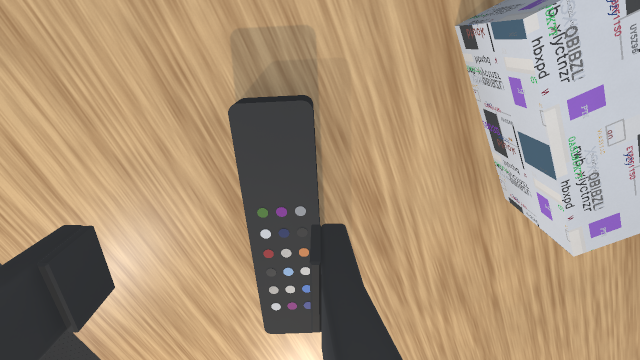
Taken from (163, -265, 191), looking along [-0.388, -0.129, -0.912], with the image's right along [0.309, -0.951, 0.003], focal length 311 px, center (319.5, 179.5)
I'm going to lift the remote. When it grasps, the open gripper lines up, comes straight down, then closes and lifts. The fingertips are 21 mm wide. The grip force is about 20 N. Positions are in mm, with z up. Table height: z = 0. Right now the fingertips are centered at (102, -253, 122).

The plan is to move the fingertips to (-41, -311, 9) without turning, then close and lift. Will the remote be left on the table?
No.

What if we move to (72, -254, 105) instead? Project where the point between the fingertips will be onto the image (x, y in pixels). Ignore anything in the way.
(211, 293)

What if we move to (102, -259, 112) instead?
(237, 239)

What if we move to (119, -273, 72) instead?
(304, 159)
